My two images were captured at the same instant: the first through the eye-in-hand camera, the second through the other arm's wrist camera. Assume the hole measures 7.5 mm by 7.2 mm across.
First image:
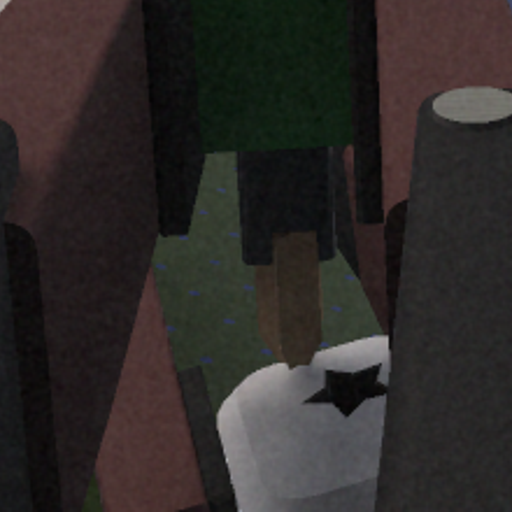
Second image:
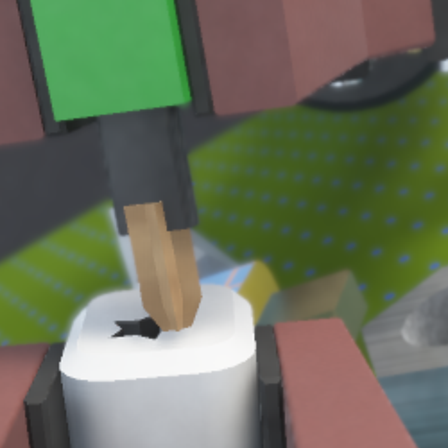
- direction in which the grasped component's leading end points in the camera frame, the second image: [0.15, 0.96, 0.25]
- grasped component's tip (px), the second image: (177, 327)

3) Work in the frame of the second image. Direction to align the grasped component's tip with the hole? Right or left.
left

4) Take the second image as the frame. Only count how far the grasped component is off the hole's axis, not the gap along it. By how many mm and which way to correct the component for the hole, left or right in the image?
3.4 mm left

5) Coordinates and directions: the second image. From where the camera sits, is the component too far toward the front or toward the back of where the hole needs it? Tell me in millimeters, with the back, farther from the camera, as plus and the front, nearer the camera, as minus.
-5.0 mm
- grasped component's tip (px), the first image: (295, 360)
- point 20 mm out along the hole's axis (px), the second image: (124, 141)
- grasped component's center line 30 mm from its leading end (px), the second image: (122, 31)
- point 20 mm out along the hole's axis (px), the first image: (317, 176)

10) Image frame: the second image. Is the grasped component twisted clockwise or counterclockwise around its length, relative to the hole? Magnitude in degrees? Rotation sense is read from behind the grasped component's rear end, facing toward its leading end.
clockwise, 14°
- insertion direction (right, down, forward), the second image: [0.06, 0.95, 0.31]
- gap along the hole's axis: 1.3 mm
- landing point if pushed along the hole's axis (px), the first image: (297, 373)
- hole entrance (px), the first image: (350, 388)
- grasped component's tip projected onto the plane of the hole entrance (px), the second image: (178, 339)

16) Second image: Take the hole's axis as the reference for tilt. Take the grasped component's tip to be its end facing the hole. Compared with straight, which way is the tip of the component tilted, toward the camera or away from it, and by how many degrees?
Toward the camera, 4°

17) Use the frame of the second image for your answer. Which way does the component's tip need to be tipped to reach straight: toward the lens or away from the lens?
Away from the lens, by 4°.
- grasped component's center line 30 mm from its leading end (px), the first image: (277, 46)
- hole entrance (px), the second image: (144, 326)
